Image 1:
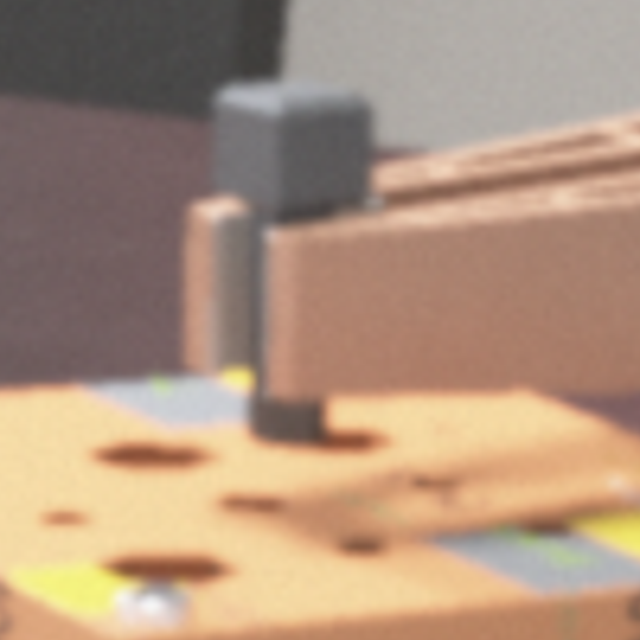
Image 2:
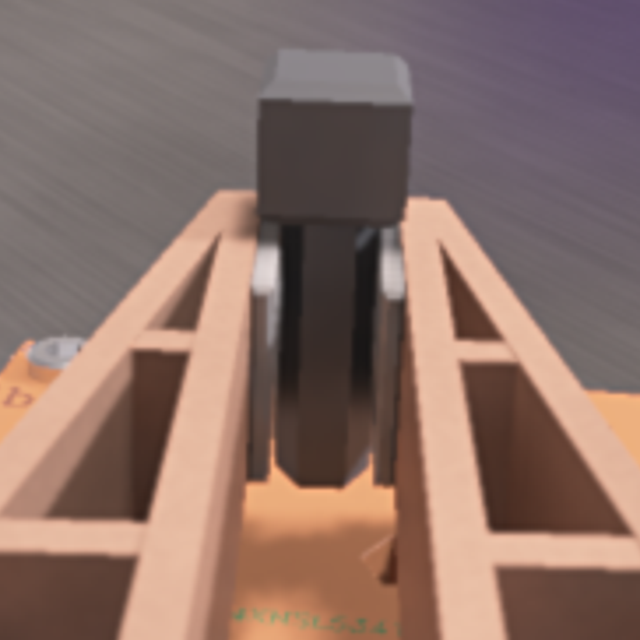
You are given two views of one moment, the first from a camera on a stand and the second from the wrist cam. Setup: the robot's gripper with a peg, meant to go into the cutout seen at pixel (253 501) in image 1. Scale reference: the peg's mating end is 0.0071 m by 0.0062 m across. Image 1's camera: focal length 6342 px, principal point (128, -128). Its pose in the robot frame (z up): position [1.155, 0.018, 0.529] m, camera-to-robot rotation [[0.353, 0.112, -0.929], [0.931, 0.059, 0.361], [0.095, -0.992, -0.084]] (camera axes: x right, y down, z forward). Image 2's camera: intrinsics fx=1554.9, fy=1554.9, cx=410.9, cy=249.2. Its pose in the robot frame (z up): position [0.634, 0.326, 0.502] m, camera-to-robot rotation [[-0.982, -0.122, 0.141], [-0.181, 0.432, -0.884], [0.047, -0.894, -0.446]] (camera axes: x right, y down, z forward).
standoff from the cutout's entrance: 0.0068 m
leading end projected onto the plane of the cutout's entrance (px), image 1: (286, 519)
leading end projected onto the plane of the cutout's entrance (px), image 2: (318, 549)
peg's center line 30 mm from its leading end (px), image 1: (294, 100)
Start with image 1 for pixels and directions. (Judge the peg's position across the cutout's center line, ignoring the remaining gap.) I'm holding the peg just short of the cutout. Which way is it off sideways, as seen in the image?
Right.
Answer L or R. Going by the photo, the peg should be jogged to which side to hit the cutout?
L
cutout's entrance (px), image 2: (412, 561)
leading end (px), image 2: (321, 470)
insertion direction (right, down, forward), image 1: [-0.01, 0.99, 0.12]
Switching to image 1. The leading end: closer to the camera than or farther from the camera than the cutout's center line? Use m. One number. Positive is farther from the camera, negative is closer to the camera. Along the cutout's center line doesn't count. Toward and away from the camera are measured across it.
-0.0067
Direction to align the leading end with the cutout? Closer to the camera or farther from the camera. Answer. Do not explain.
farther
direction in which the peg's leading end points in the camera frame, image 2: [-0.06, 0.93, 0.36]
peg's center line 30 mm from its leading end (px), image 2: (336, 79)
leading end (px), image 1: (288, 442)
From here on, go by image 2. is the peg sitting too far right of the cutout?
no
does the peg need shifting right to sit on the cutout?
yes
